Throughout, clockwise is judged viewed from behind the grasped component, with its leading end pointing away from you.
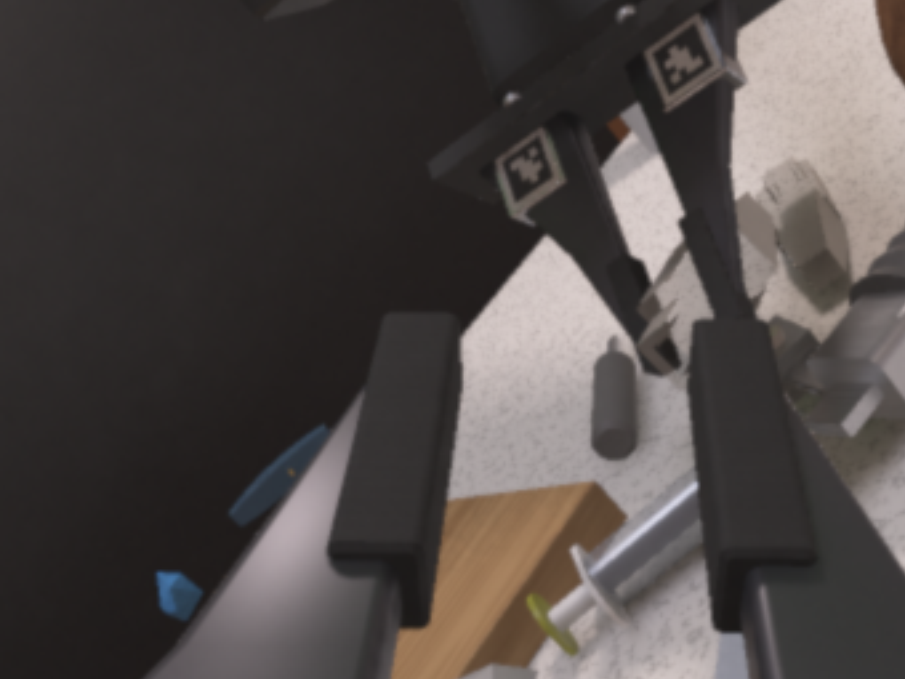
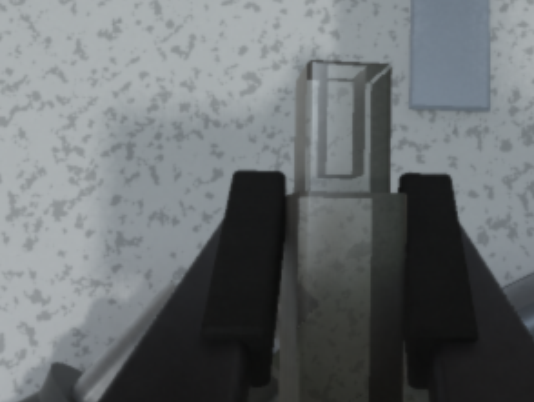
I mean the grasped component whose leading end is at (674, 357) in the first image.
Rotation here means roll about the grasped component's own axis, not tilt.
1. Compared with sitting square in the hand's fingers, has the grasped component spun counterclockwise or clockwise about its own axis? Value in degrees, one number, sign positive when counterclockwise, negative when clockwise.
-9.0
